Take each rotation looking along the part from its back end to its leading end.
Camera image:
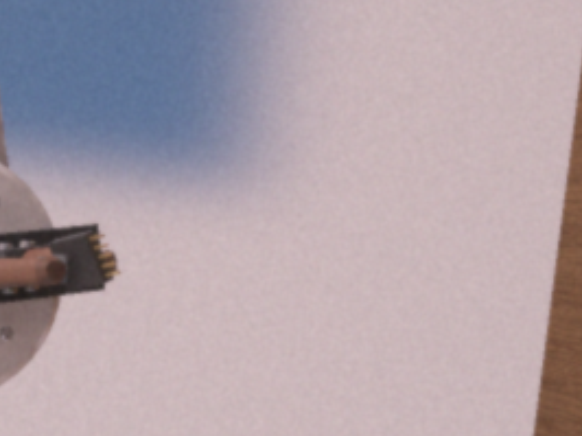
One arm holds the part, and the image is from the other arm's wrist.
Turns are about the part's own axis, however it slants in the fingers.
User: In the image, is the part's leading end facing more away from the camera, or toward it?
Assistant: Toward
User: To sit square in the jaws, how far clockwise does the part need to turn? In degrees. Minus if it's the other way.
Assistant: -18
